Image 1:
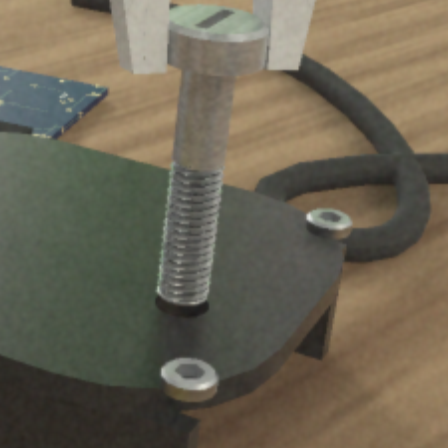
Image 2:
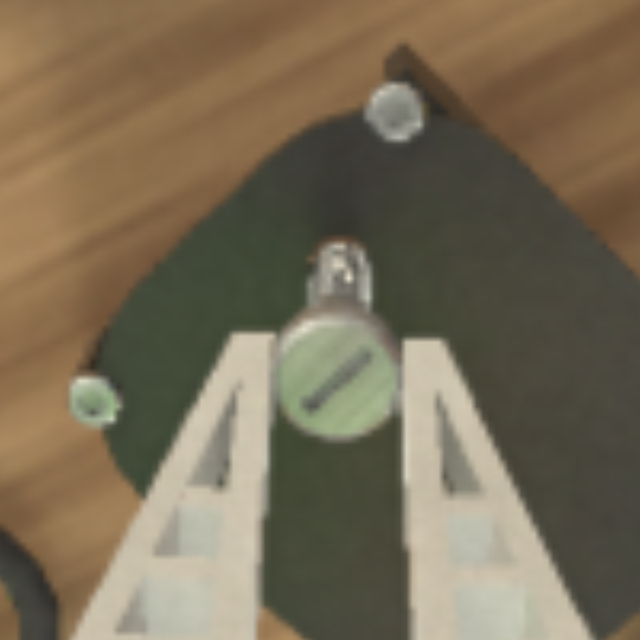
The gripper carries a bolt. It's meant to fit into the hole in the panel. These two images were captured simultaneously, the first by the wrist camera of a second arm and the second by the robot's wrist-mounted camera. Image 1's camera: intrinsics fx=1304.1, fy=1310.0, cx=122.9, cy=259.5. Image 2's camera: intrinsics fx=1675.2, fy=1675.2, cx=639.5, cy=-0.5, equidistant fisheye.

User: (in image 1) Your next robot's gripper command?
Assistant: It's lined up and straight, so guide it straight in.
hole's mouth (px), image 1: (182, 303)
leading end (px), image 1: (182, 294)
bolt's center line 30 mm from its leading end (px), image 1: (212, 41)
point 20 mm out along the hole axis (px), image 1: (200, 141)
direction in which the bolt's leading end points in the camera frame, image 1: [-0.08, 0.89, 0.45]
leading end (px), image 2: (341, 267)
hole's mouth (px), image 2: (340, 264)
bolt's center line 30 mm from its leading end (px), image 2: (337, 370)
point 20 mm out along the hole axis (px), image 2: (338, 328)
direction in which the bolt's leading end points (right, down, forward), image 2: [-0.16, -0.15, 0.98]
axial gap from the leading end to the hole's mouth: 0.13 cm
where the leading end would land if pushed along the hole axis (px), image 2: (341, 263)
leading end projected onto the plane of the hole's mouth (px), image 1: (181, 304)
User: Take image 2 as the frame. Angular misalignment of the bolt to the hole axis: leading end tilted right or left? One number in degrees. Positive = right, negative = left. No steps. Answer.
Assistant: 0
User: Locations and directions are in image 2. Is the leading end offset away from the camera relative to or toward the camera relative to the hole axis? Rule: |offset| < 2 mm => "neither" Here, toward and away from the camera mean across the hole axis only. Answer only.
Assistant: neither
